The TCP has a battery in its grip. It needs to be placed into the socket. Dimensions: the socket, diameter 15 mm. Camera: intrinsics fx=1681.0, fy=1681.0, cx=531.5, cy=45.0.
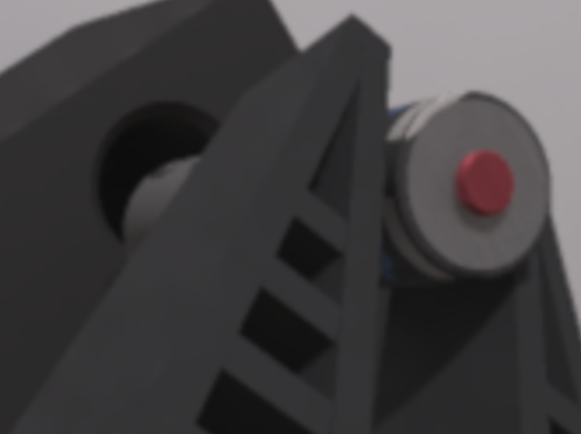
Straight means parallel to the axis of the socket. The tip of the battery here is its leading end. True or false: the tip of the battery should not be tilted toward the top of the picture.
False
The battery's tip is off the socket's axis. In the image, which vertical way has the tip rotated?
Down
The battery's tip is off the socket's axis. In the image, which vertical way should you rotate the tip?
Up
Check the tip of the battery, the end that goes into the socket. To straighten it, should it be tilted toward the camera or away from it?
Toward the camera
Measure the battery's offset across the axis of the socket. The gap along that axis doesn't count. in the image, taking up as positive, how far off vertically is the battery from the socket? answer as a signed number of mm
-5 mm
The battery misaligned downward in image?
Yes
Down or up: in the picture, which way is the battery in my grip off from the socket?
down
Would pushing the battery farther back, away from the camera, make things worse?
No
